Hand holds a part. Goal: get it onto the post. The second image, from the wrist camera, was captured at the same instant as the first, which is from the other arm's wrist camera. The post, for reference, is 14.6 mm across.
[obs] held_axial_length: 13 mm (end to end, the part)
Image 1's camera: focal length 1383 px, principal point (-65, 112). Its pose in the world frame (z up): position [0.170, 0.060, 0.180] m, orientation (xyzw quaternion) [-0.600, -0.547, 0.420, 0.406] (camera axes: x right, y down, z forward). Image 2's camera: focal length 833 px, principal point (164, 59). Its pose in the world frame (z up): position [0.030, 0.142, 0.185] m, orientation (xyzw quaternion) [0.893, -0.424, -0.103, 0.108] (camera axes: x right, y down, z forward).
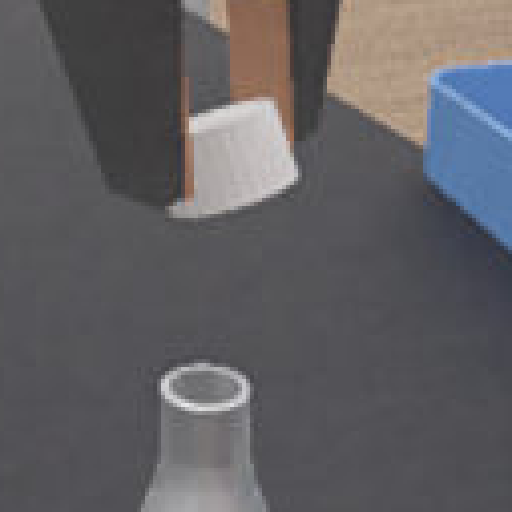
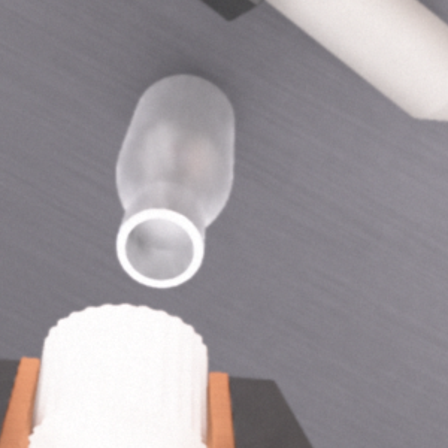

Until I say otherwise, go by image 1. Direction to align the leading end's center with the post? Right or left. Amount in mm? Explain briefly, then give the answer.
Leading end at (234, 195), post at (205, 386)
Gap along the axis ≈ 35.6 mm
Pushed straight on, it lands at (233, 395)
Its miss has a component of 28.1 px right
Scale that way ≈ 6.15 px/mm
Offset = 28.1 / 6.15 = 4.6 mm
Final answer: 4.6 mm left
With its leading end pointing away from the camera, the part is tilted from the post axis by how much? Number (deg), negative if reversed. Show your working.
If it were straight, the part would be seen about 68° from end-on
It's seen about 80° from end-on
Its tail end leans 80 - 68 = 12° away from the camera, so its leading end points towards the camera
Final answer: -12
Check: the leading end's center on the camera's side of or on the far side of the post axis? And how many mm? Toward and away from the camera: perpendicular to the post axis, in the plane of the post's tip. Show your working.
Image 1: leading end at (234, 195), post at (205, 386)
Image 2: leading end at (125, 353), post at (159, 249)
Let g be the gap along the axis, d the offset away from image 1's camera, and s the offset to the right in image 1
s ≈ 4.6 mm
In image 1 it looks 29.5 mm out along the axis: 0.87 g + 0.5 d - 0.01 s = 29.5
In image 2 it looks -1.6 mm across the axis (right is positive): -0.67 d - 0.74 s = -1.6
Solving: g = 35.5 mm, d = -2.7 mm
Final answer: 2.7 mm to the camera's side
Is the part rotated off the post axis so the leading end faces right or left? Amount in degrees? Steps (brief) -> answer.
Leading end at (234, 195)
10 mm back along its center line: (214, 135)
If it were straight, that would be at (235, 135)
The difference has a component of 21.1 px left
At about 6.58 px/mm, that's 21.1 / 6.58 = 3.2 mm
Its tail end leans asin(3.2 / 10) = 19° that way, so its leading end points right
Final answer: 19° right
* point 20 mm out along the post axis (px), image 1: (205, 277)
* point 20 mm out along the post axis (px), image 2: (145, 318)
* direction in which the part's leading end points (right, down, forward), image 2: [0.04, -0.62, 0.79]
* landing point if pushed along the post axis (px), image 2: (155, 221)
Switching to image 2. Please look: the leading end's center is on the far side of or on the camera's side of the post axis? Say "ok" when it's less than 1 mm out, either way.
camera's side
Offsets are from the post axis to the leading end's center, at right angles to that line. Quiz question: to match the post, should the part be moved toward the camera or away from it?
Away from it
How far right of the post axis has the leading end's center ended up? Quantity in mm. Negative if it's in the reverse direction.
-1.7
